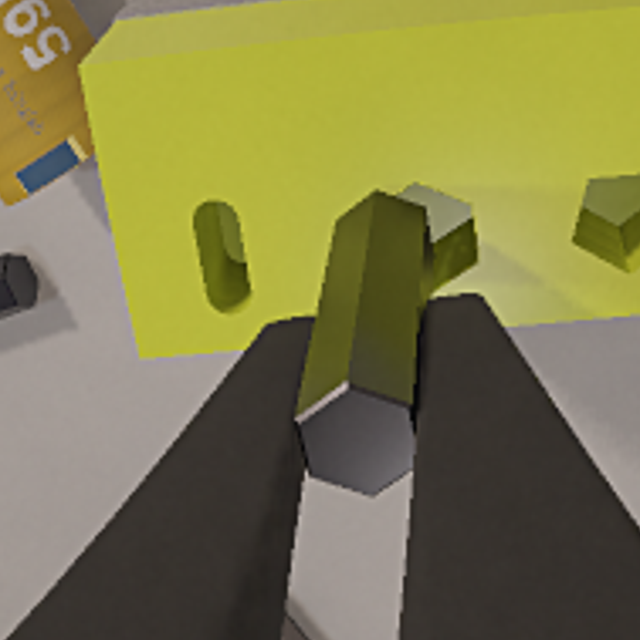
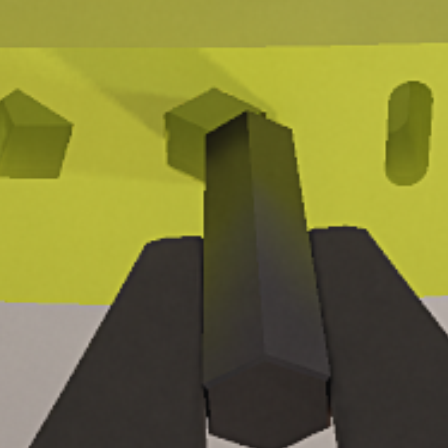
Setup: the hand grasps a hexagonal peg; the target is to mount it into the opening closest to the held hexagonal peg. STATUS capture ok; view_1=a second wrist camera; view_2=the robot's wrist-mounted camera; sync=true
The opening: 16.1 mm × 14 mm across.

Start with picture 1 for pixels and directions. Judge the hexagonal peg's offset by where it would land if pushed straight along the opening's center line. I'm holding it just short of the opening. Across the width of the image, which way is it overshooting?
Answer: To the left.
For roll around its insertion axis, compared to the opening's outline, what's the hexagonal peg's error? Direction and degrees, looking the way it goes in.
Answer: Counterclockwise 3°
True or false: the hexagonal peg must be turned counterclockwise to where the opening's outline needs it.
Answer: False
